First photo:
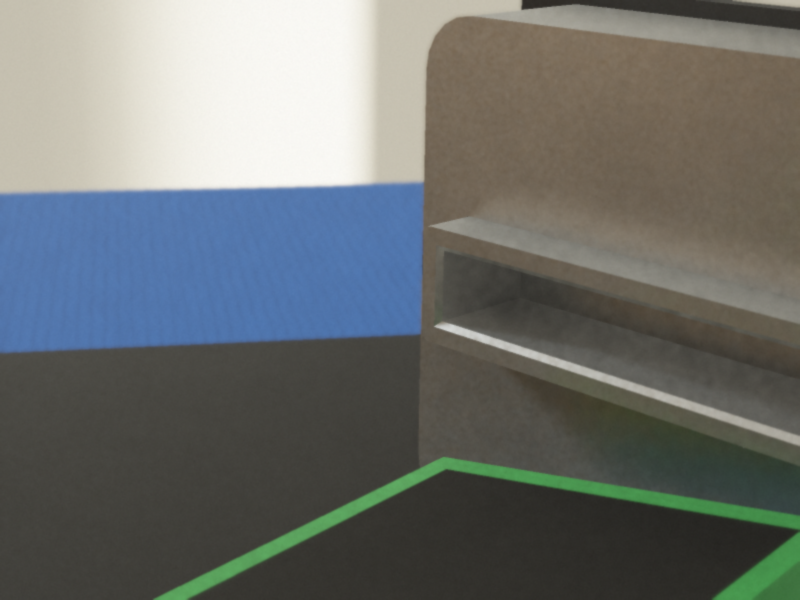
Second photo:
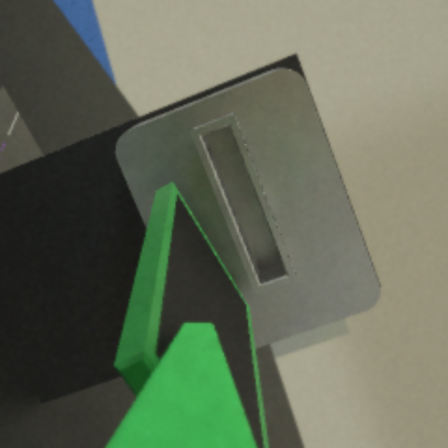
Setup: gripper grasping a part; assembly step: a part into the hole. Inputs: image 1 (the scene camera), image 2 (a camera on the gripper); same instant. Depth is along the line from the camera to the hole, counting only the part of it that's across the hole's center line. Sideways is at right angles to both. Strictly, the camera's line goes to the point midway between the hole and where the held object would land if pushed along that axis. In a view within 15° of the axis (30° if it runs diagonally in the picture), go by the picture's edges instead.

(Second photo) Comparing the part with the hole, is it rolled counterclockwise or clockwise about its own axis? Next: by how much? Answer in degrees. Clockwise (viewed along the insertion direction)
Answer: Counterclockwise, 8.0°

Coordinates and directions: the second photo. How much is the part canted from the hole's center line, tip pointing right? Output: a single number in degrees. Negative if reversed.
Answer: -2.4

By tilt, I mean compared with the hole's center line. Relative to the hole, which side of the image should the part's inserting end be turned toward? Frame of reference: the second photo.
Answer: Right

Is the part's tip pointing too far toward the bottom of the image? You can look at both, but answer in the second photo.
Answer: No

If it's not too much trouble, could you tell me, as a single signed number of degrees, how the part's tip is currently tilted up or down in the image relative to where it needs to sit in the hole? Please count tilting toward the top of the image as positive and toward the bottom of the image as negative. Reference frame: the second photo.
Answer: +5.7°

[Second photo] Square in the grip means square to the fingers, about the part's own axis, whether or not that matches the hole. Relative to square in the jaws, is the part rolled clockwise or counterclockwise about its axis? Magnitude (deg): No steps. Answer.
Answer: Counterclockwise, 29.8°

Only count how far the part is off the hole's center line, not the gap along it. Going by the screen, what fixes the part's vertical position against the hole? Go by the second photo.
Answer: Bring it higher

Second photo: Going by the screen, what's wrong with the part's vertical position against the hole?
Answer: It's low

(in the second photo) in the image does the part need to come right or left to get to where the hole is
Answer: right

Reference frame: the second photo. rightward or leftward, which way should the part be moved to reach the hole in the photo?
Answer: rightward
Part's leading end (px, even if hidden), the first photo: (630, 510)
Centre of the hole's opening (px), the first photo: (611, 339)
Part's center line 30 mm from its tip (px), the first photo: (496, 595)
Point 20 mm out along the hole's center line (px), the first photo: (511, 374)
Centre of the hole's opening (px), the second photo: (244, 207)
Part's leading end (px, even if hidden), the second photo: (204, 249)
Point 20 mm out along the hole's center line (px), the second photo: (245, 220)
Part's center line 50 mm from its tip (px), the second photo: (203, 310)
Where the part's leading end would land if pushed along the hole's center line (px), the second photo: (204, 245)
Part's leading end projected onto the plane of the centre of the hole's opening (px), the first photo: (655, 498)
